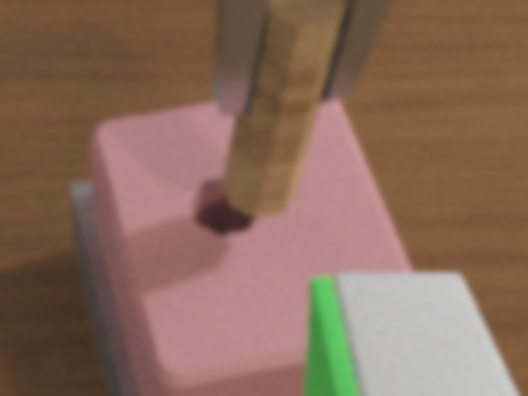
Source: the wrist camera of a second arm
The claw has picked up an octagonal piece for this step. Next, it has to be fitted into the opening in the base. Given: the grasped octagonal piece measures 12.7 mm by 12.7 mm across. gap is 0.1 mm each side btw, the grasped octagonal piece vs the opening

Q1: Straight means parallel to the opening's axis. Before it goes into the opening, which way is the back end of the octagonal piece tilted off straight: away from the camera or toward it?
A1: The back end is tilted 2° away from the camera.
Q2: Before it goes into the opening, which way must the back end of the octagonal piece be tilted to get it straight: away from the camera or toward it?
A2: The back end must be tilted 2° toward the camera.
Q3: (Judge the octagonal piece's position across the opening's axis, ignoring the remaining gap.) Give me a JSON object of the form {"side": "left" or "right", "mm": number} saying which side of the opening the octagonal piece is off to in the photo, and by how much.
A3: {"side": "right", "mm": 6.0}
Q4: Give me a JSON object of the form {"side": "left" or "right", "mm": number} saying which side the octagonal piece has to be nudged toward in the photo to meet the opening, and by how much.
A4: {"side": "left", "mm": 6.0}
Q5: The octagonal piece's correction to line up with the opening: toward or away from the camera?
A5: Away
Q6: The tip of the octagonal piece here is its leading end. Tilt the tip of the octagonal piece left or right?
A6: Right
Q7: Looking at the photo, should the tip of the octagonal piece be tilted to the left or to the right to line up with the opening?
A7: To the right.
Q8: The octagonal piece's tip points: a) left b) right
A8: a
